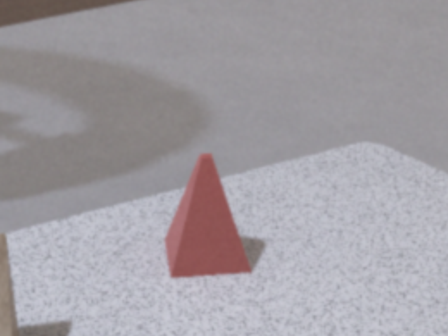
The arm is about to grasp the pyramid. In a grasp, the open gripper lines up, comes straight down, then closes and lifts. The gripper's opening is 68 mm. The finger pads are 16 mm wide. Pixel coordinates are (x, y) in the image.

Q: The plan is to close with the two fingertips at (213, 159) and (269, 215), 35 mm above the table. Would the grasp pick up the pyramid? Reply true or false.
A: false
